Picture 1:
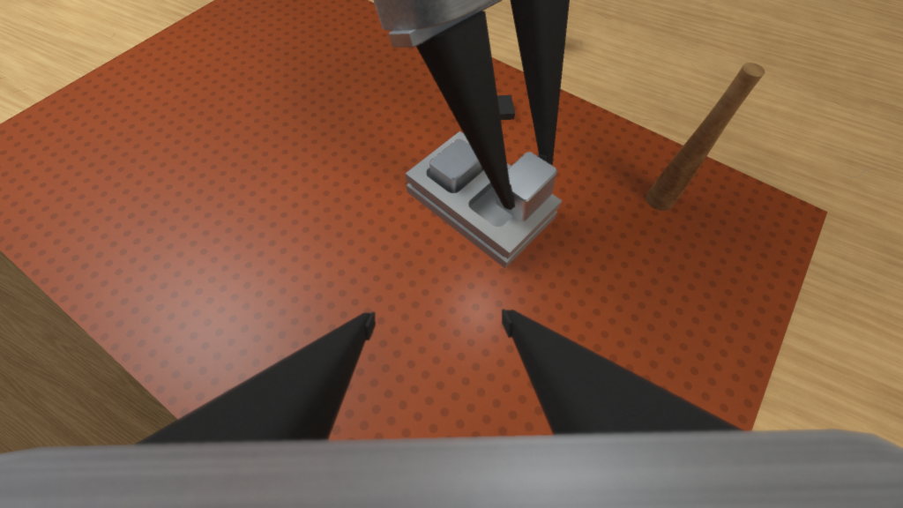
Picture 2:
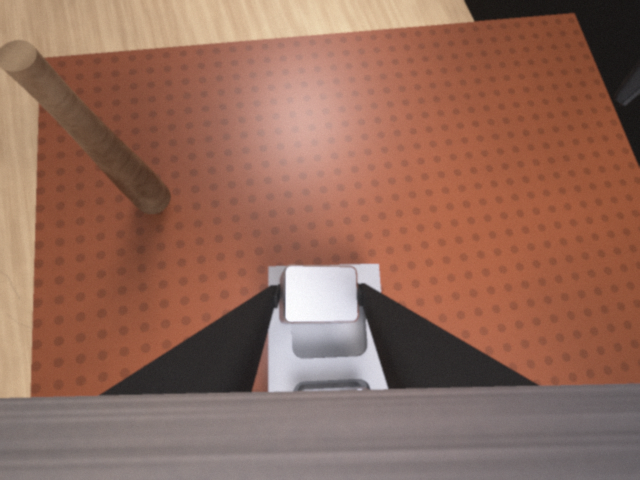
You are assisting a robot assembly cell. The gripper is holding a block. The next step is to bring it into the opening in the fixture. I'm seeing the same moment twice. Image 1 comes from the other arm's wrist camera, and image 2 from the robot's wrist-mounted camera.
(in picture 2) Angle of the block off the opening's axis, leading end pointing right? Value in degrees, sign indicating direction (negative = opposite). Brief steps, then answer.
Leading end at (312, 298)
20 mm back along its center line: (320, 294)
If it were straight, that would be at (314, 292)
The difference has a component of 5.4 px right
At about 2.43 px/mm, that's 5.4 / 2.43 = 2.2 mm
Its rear end leans asin(2.2 / 20) = 6° that way, so its leading end points left
So: -6
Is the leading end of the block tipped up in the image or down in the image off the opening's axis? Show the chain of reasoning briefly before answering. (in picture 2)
Leading end at (312, 298)
20 mm back along its center line: (320, 294)
If it were straight, that would be at (314, 292)
The difference has a component of 1.5 px down in the image
At about 2.43 px/mm, that's 1.5 / 2.43 = 0.6 mm
Its rear end leans asin(0.6 / 20) = 2° that way, so its leading end points up in the image
So: Up
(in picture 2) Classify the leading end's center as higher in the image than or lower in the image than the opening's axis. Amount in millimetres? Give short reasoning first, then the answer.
Leading end at (312, 298), opening at (329, 326)
Gap along the axis ≈ 6.9 mm
Pushed straight in, it lands at (311, 300)
Its miss has a component of 26.1 px up in the image
Scale that way ≈ 2.13 px/mm
Offset = 26.1 / 2.13 = 12.3 mm
So: Higher, 12.3 mm
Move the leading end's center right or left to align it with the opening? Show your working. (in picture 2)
Leading end at (312, 298), opening at (329, 326)
Gap along the axis ≈ 6.9 mm
Pushed straight in, it lands at (311, 300)
Its miss has a component of 17.5 px left
Scale that way ≈ 2.09 px/mm
Offset = 17.5 / 2.09 = 8.4 mm
So: Right
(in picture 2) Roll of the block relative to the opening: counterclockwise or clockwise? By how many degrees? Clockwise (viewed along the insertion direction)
Clockwise, 1 degree
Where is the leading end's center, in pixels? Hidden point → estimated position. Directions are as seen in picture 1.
(523, 198)
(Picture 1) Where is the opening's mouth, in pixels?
(499, 200)
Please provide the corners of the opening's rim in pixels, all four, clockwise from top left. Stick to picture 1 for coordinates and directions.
(464, 204), (499, 173), (533, 197), (498, 229)
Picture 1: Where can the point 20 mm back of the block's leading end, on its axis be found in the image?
(526, 178)
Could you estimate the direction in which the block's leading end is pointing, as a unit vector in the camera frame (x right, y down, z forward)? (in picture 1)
[0.08, 0.45, 0.89]
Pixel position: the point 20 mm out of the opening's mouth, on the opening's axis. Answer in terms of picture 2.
(333, 324)
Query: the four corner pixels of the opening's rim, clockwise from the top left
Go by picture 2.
(291, 297), (364, 295), (368, 355), (292, 359)
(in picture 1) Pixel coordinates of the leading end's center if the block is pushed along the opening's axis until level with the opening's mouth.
(522, 204)
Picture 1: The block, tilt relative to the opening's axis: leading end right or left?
Right
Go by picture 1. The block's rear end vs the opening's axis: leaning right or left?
Left
